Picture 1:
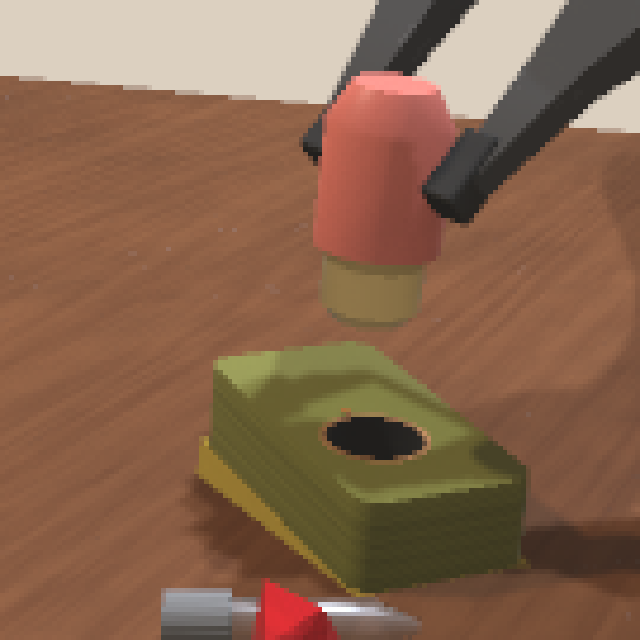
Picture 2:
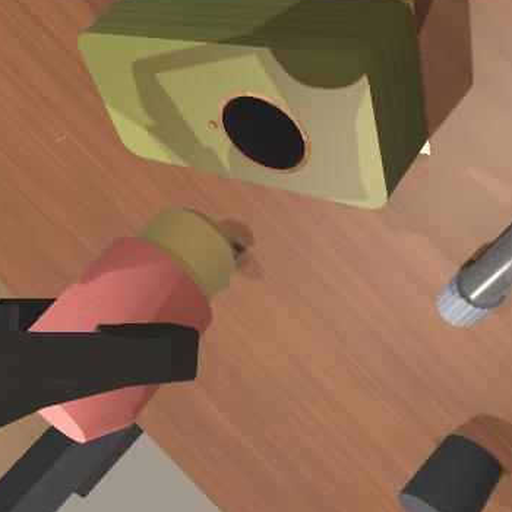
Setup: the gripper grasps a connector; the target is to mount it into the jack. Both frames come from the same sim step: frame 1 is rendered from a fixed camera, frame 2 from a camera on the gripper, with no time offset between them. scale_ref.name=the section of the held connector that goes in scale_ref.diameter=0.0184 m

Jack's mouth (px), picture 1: (375, 437)
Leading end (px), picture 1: (367, 318)
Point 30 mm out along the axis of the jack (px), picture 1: (389, 286)
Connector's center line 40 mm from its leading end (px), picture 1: (393, 105)
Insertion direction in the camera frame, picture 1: [-0.09, 0.95, 0.28]
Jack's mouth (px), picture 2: (262, 133)
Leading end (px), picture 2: (202, 234)
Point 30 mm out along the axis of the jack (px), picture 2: (177, 238)
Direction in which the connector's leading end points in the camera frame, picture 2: [0.63, -0.66, 0.41]
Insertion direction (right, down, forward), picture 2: [0.61, -0.69, 0.39]
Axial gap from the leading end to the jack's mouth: 24.5 mm
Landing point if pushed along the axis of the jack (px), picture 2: (269, 150)
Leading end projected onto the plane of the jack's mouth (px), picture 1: (356, 441)
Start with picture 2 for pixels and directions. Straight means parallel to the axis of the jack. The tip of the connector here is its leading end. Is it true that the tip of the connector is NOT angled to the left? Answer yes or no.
yes
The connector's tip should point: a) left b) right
a
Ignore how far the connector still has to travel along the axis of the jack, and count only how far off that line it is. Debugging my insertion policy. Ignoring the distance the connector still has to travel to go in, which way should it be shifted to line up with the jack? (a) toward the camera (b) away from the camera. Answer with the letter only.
a
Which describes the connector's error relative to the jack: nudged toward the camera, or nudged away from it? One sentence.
It's nudged away from the camera.
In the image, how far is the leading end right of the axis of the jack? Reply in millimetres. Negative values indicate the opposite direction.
3.1
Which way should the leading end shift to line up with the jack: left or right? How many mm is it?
Left, 3.1 mm
